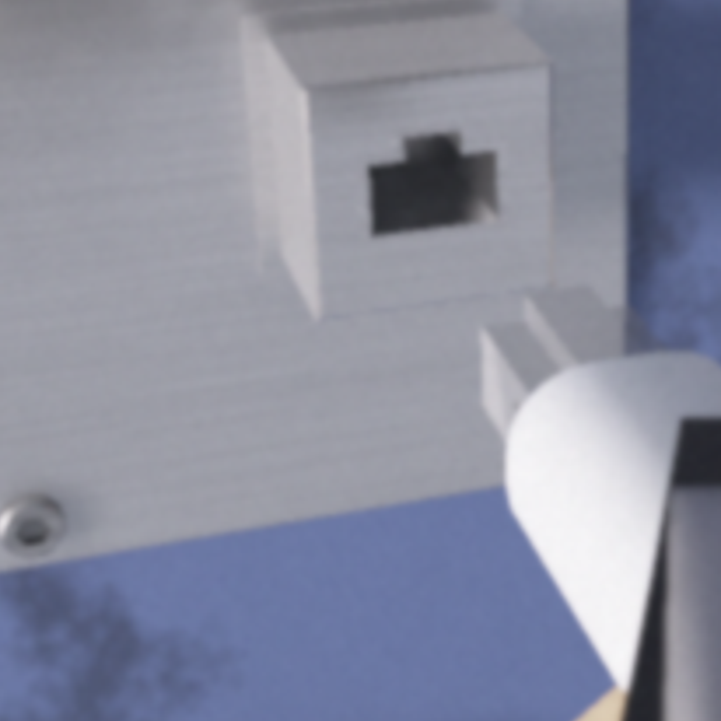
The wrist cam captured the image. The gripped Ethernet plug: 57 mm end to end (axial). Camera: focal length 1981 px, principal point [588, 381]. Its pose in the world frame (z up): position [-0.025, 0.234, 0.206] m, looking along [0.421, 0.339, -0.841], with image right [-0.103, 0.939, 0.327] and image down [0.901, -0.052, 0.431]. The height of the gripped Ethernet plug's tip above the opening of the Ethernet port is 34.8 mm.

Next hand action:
It's lined up and straight, so slide it straight in.
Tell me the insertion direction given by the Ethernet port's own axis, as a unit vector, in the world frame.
[0.00, 0.00, -1.00]
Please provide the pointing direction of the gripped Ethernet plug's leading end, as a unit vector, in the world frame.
[-0.01, 0.00, -1.00]
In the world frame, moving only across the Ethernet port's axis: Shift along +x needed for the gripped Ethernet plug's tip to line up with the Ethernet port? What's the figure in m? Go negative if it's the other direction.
0.000
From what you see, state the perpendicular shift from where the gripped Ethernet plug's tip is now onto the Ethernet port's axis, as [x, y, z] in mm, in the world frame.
[0.1, 0.0, 0.0]
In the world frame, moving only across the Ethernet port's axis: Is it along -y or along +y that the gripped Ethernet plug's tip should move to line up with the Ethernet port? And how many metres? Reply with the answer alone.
0.000 m
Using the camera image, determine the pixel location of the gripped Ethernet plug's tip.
[555, 353]
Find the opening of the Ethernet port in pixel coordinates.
[434, 193]
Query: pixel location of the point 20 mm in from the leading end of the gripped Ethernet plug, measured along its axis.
[649, 480]
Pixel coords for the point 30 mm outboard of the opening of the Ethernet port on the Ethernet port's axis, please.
[535, 329]
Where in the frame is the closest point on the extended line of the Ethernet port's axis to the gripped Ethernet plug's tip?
[555, 355]
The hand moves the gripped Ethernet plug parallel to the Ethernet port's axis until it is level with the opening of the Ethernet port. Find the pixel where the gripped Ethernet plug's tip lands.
[434, 191]
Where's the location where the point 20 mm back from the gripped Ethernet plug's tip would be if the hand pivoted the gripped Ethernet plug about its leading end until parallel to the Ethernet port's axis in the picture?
[649, 479]
